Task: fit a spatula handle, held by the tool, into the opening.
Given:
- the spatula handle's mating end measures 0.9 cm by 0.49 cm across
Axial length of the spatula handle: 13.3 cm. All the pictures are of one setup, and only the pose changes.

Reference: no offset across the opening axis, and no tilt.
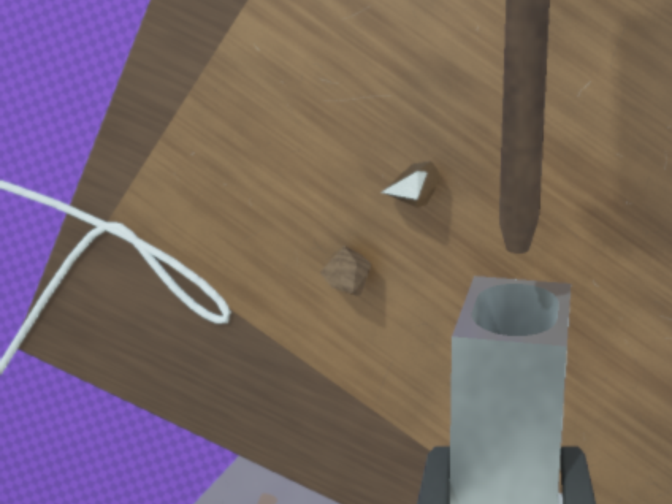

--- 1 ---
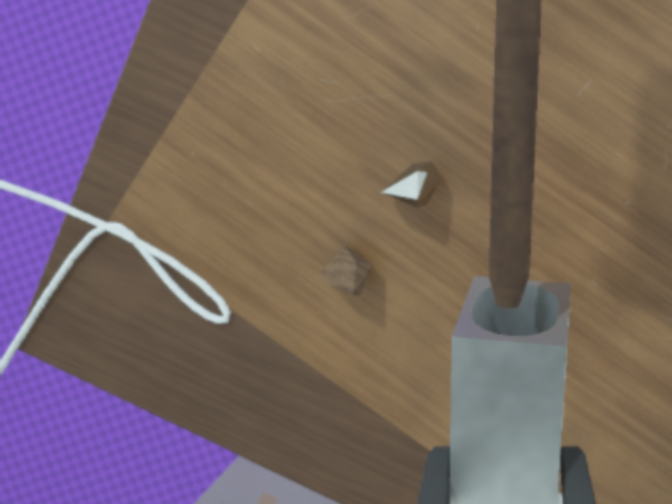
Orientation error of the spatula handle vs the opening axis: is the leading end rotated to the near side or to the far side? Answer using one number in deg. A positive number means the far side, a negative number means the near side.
0
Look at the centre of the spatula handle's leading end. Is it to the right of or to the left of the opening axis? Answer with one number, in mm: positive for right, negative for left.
-1.0
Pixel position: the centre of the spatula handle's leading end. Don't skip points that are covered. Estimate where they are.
(508, 298)
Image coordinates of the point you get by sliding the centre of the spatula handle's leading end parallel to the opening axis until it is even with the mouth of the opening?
(507, 328)

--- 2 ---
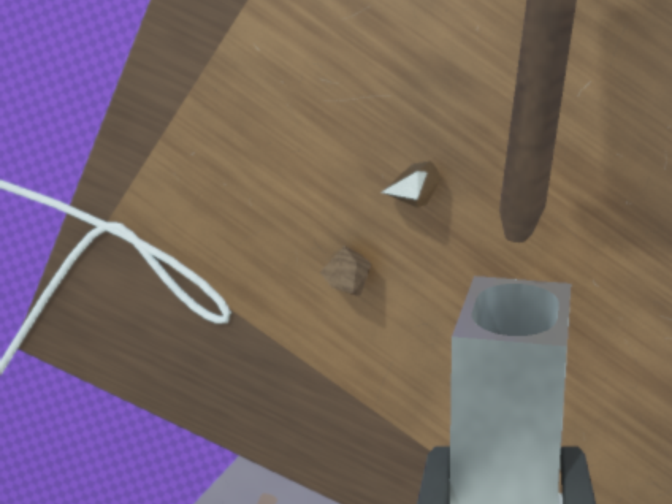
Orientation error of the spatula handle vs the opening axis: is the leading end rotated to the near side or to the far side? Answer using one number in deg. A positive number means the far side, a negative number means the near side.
2
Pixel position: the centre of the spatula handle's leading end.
(518, 235)
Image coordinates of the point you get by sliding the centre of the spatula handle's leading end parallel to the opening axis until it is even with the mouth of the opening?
(516, 291)

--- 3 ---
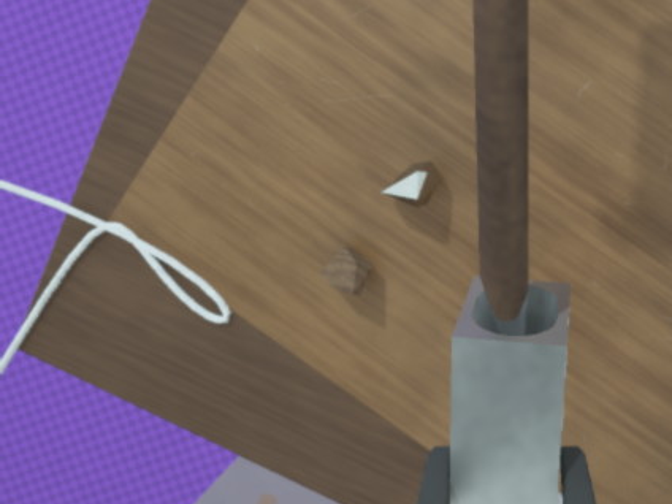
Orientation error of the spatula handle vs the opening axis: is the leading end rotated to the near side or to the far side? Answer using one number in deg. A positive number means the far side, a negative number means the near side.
4
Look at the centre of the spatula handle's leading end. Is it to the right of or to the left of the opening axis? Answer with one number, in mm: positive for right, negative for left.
-1.6
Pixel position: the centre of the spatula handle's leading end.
(503, 309)
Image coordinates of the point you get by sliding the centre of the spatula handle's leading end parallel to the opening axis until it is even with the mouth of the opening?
(503, 325)

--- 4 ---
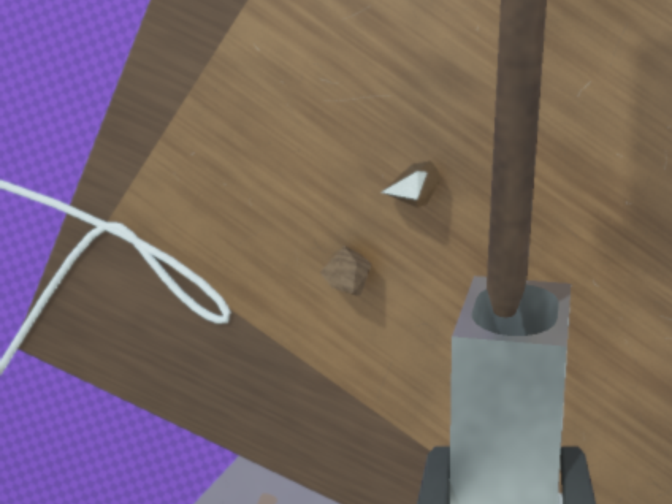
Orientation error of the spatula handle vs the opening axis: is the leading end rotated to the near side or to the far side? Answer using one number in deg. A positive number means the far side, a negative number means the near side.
4
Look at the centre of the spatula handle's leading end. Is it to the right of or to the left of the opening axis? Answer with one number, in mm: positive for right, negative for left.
-1.4
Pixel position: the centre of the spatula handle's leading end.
(505, 306)
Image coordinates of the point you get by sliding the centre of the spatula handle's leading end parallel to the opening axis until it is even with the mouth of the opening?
(505, 312)

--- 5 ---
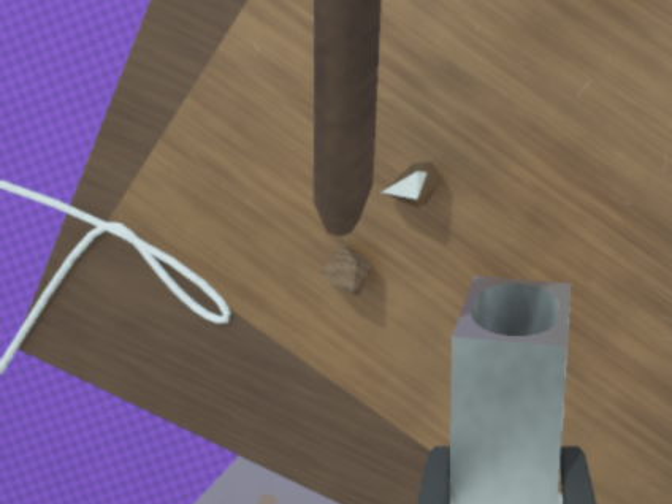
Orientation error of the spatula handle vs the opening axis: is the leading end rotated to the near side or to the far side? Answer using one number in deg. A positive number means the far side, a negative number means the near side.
12
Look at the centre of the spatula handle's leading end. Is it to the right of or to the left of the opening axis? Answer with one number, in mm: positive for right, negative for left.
-21.0
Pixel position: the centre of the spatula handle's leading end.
(343, 222)
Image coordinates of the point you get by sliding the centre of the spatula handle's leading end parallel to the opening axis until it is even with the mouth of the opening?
(346, 357)

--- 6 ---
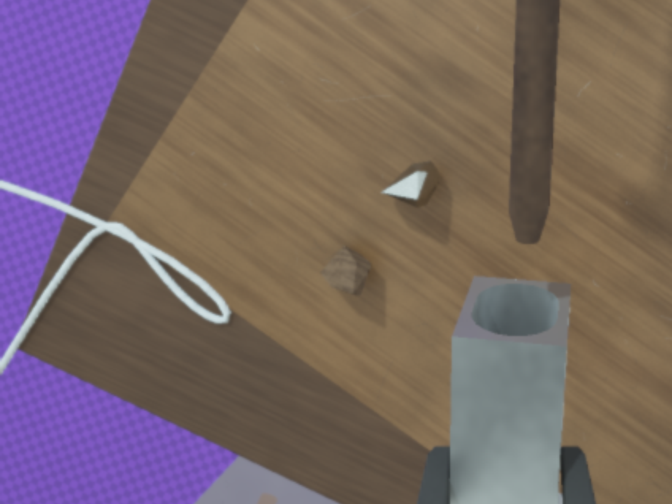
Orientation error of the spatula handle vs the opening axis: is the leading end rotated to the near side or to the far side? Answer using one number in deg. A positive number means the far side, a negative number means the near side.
0
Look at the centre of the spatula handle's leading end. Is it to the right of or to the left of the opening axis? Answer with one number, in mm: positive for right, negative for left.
1.2
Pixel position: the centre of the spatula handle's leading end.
(528, 236)
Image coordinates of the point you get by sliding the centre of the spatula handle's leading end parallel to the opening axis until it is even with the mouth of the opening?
(525, 311)

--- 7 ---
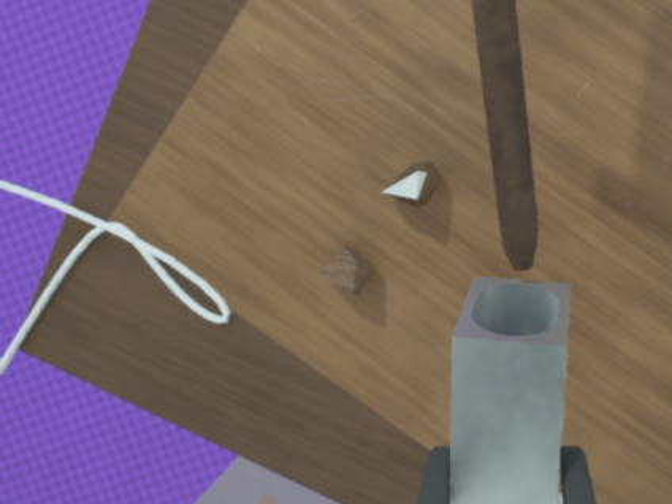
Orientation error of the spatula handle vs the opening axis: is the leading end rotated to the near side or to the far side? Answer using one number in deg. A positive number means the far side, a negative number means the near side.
9
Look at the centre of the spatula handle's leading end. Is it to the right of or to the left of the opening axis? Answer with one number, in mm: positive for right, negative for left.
0.7
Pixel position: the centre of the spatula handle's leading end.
(523, 260)
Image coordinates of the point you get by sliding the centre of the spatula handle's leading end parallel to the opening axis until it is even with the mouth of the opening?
(522, 280)
